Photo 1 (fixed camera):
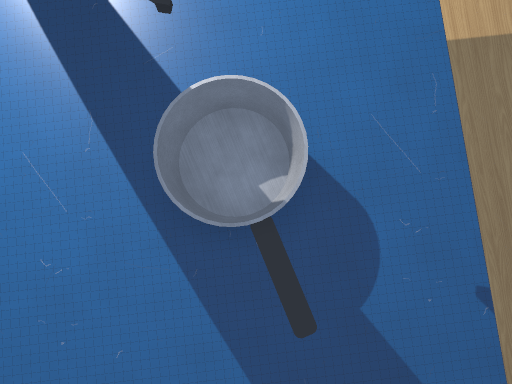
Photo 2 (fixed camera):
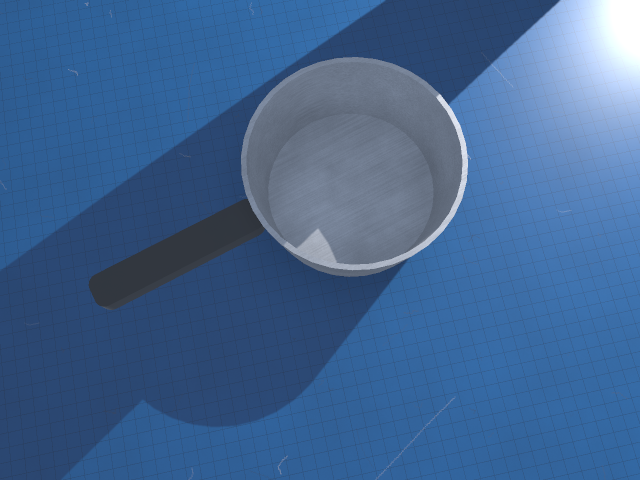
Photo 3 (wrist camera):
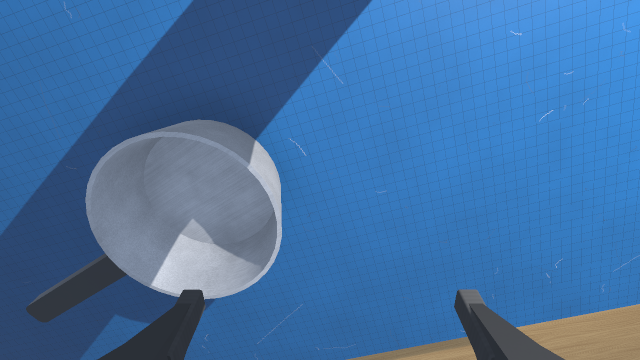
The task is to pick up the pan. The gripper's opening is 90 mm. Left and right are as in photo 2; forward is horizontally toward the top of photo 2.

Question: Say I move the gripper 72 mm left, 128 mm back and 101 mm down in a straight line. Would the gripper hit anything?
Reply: No.
